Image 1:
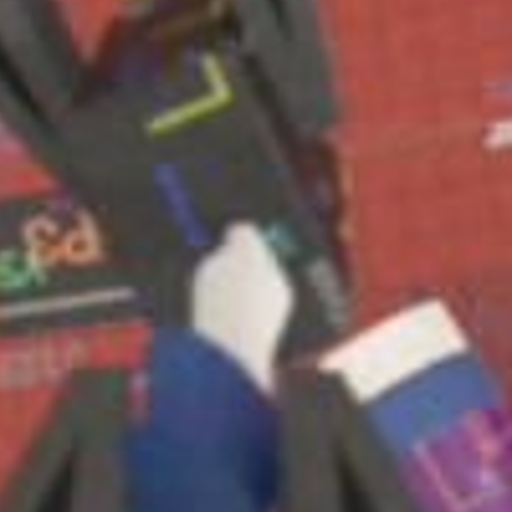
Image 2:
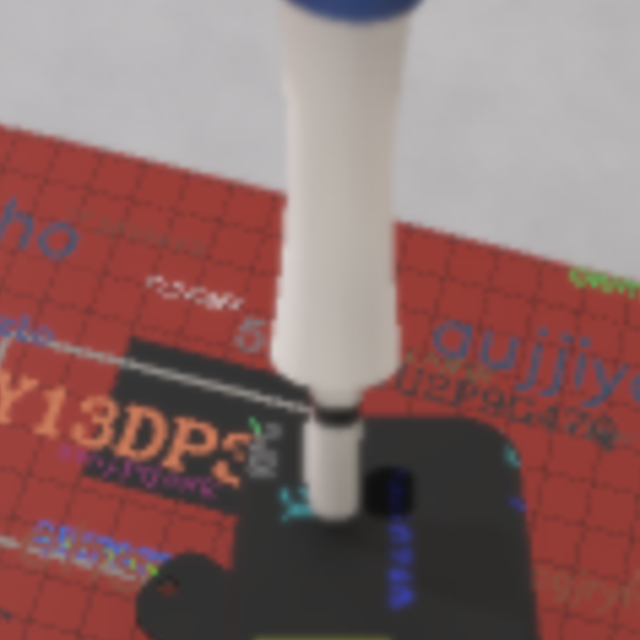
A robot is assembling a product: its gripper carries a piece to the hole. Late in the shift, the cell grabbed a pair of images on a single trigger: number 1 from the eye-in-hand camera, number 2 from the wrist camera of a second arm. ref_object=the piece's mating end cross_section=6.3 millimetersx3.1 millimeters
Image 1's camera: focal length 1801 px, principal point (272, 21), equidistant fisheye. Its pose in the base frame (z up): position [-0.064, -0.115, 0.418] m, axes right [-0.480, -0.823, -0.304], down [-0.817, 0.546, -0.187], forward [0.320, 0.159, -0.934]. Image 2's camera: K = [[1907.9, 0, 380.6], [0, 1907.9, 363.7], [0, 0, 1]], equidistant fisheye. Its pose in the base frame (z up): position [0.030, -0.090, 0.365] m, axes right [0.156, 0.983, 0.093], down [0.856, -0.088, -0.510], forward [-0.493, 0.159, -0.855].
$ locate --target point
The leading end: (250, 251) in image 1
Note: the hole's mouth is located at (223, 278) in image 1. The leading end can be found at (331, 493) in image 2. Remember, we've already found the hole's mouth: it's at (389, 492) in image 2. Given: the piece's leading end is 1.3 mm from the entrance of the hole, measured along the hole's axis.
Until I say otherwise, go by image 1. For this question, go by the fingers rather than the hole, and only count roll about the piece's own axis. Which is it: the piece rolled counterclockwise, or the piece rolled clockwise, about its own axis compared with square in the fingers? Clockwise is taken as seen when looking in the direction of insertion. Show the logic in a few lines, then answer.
Across its leading end, its midline runs from (237, 258) to (264, 244)
Square in the fingers, that would run from (235, 250) to (266, 251)
So it's rolled about 32° counterclockwise
Answer: counterclockwise

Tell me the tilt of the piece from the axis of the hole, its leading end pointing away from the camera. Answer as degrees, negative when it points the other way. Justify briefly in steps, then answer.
If it were straight, the piece would be seen about 22° from end-on
It's seen about 22° from end-on
Its back end leans 22 - 22 = 0°
Answer: 0

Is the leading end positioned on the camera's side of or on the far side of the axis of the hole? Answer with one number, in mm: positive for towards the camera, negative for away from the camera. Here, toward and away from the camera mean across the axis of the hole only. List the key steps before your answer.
Image 1: leading end at (250, 251), hole at (223, 278)
Image 2: leading end at (331, 493), hole at (389, 492)
Let g be the gap along the axis, d the offset away from image 1's camera, and s the offset to the right in image 1
s ≈ 2.4 mm
In image 1 it looks -3.0 mm out along the axis: 0.39 g + 0.92 d - 0.02 s = -3.0
In image 2 it looks -0.1 mm out along the axis: 0.84 g + 0.47 d + 0.26 s = -0.1
Solving: g = 1.2 mm, d = -3.7 mm
Answer: 3.7

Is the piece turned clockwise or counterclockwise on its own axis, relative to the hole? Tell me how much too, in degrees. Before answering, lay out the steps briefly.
Across its leading end, its midline runs from (237, 258) to (264, 244)
Matched to the hole, that would run from (236, 256) to (265, 245)
So it's rolled about 6° counterclockwise
Answer: 6° counterclockwise

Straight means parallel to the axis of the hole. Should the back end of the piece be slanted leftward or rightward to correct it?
It should be slanted rightward.

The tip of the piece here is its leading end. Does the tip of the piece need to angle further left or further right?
Further left
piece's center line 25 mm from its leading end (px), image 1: (228, 357)
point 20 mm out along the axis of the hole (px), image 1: (214, 366)
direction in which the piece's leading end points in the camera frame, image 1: [0.06, -0.24, 0.97]
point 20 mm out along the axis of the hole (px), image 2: (390, 225)
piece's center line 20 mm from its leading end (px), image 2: (338, 225)
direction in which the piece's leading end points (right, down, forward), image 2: [-0.04, 0.86, 0.51]
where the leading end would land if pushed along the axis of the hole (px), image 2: (331, 508)
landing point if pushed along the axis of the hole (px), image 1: (251, 246)
